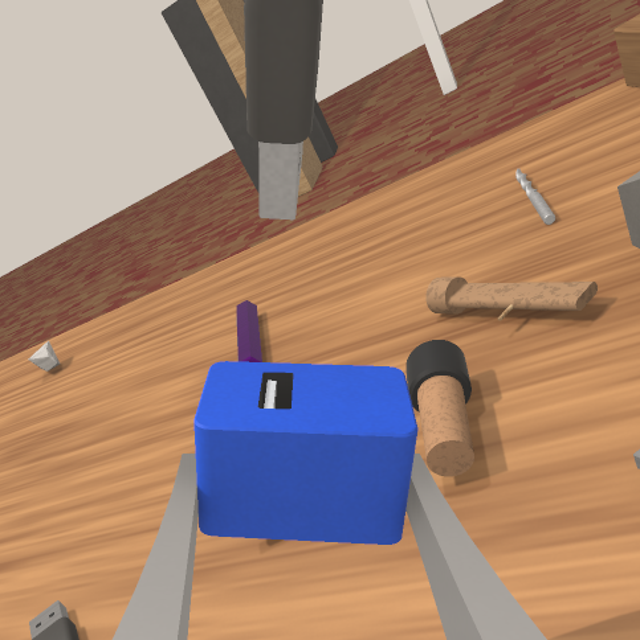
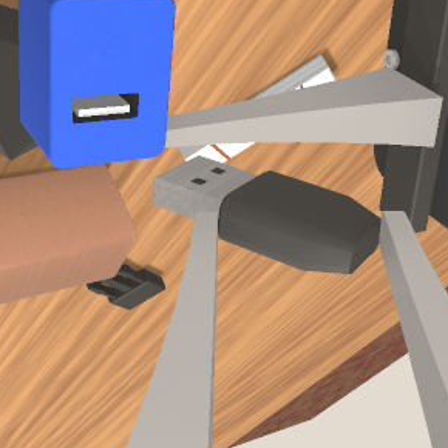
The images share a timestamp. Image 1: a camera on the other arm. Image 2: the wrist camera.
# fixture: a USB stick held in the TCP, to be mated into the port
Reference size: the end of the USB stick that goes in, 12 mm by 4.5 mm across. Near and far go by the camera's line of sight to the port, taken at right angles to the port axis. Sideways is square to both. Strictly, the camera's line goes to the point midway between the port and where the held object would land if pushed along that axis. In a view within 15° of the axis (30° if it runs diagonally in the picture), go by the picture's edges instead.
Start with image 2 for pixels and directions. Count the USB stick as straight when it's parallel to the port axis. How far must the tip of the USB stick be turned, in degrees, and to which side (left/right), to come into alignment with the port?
23 degrees, right
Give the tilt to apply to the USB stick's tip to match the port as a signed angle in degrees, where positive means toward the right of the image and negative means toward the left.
+23°
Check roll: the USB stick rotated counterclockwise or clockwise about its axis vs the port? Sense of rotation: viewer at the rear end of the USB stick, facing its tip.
Clockwise
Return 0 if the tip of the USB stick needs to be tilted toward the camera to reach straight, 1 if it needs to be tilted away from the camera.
1
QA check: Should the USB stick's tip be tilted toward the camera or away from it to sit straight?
The tip should be tilted 21° away from the camera.
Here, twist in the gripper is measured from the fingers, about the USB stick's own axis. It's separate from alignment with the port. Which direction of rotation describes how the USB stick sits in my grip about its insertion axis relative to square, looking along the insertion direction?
Clockwise
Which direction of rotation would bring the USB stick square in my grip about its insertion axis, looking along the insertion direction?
Counterclockwise
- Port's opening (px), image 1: (276, 389)
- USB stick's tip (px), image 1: (281, 185)
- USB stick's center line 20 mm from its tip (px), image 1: (285, 28)
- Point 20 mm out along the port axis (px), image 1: (279, 255)
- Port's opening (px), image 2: (106, 108)
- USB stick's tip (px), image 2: (175, 178)
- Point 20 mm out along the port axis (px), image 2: (151, 154)
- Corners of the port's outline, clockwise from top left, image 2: (72, 97), (139, 92), (137, 117), (72, 123)
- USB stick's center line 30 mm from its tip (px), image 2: (358, 243)
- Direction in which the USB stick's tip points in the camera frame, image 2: [-0.85, -0.32, 0.42]
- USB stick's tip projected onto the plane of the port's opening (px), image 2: (106, 107)
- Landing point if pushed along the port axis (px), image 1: (276, 389)
